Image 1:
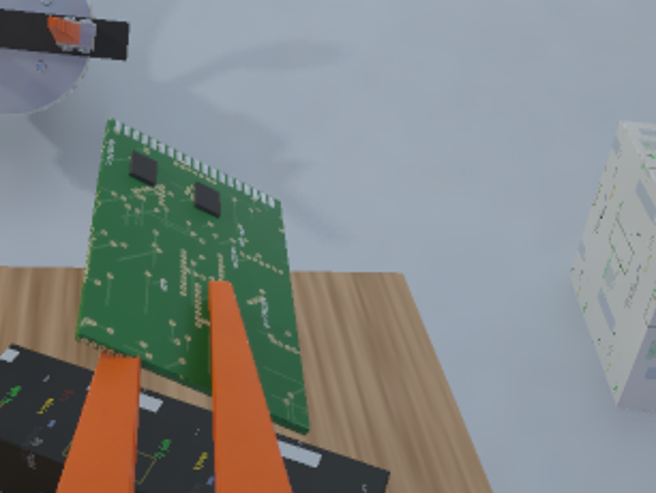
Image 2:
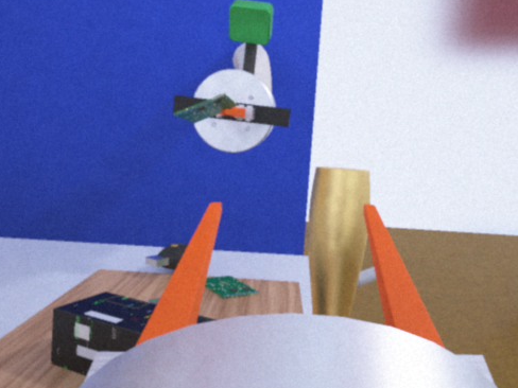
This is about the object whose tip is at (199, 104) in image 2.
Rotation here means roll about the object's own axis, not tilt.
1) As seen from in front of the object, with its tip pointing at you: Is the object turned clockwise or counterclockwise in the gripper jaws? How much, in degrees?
29 deg counterclockwise
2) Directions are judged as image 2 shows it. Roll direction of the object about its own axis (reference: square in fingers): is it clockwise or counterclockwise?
Counterclockwise
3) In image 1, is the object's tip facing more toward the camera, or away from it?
Away
